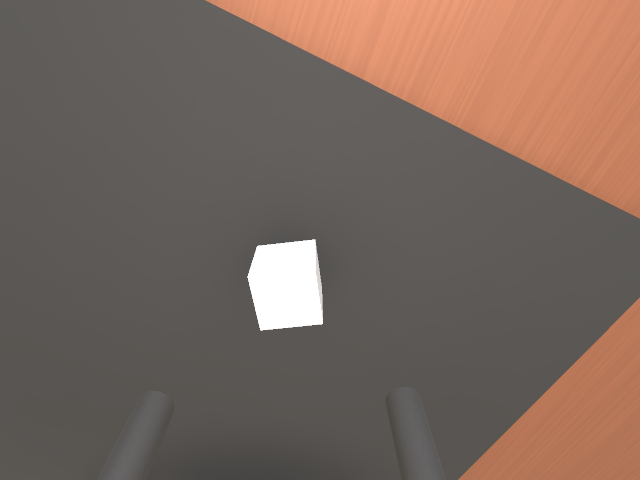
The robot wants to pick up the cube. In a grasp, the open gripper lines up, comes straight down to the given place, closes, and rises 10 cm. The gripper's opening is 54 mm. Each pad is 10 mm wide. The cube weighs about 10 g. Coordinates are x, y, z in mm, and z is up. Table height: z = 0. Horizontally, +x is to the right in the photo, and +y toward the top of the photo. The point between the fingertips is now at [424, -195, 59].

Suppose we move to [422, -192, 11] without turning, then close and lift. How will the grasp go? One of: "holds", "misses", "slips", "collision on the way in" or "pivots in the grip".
holds
